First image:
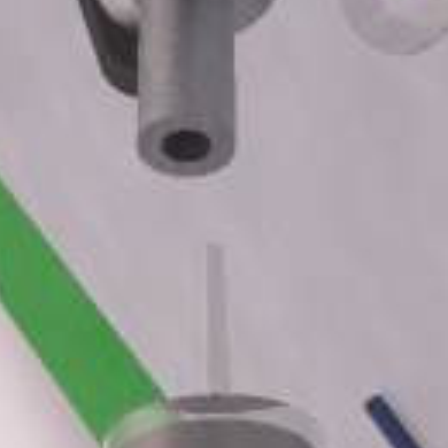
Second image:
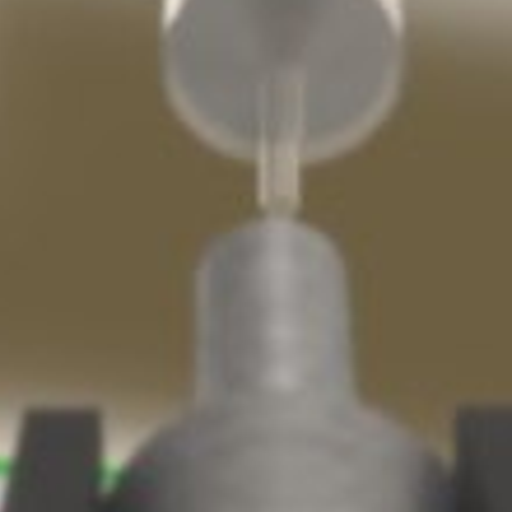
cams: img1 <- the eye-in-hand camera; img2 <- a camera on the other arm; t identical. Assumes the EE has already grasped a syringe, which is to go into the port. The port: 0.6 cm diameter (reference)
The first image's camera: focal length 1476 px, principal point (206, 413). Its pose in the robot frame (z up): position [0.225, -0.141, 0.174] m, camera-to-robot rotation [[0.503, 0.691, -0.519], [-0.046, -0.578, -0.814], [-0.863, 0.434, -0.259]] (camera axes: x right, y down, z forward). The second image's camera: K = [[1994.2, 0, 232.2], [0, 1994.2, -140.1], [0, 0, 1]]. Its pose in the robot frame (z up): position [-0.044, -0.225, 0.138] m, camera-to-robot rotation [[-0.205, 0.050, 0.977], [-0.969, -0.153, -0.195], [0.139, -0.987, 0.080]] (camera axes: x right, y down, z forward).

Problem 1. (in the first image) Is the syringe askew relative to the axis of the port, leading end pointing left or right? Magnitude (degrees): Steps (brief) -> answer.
Leading end at (210, 249)
20 mm back along its center line: (214, 405)
If it were straight, that would be at (212, 402)
The difference has a component of 2.5 px right
At about 9.34 px/mm, that's 2.5 / 9.34 = 0.3 mm
Its back end leans asin(0.3 / 20) = 1° that way, so its leading end points left
Final answer: left, 1 deg

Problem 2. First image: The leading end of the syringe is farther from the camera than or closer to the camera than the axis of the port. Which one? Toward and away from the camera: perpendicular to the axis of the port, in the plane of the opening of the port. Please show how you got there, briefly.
The first image: leading end at (210, 249), port at (186, 146)
The second image: leading end at (279, 209), port at (271, 280)
Let g be the gap along the axis, d the offset away from the first image's camera, and s the offset to the right in the first image
s ≈ 2.7 mm
In the first image it looks 11.5 mm out along the axis: 0.77 g + 0.64 d - 0.01 s = 11.5
In the second image it looks 0.9 mm across the axis (right is positive): 0.98 d - 0.21 s = 0.9
Solving: g = 13.7 mm, d = 1.5 mm
Final answer: farther

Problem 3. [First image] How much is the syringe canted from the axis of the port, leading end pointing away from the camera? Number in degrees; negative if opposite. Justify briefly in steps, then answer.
Leading end at (210, 249)
20 mm back along its center line: (214, 405)
If it were straight, that would be at (212, 402)
The difference has a component of 3.5 px farther from the camera
At about 4.63 px/mm, that's 3.5 / 4.63 = 0.8 mm
Its back end leans asin(0.8 / 20) = 2° that way, so its leading end points closer to the camera
Final answer: -2

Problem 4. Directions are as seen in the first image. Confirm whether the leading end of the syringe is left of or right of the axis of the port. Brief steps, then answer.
Leading end at (210, 249), port at (186, 146)
Gap along the axis ≈ 13.6 mm
Pushed straight in, it lands at (209, 154)
Its miss has a component of 23.0 px right
Scale that way ≈ 8.51 px/mm
Offset = 23.0 / 8.51 = 2.7 mm
Final answer: right

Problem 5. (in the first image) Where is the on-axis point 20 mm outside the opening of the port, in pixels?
(186, 288)

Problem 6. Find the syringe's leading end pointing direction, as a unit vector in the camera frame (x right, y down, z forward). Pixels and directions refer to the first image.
[-0.02, -0.89, 0.46]

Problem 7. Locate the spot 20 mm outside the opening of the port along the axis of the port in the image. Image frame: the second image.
(266, 139)

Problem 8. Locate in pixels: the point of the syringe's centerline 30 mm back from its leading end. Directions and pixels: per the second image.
(282, 37)

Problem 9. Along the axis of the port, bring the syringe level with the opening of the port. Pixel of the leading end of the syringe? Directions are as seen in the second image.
(284, 310)
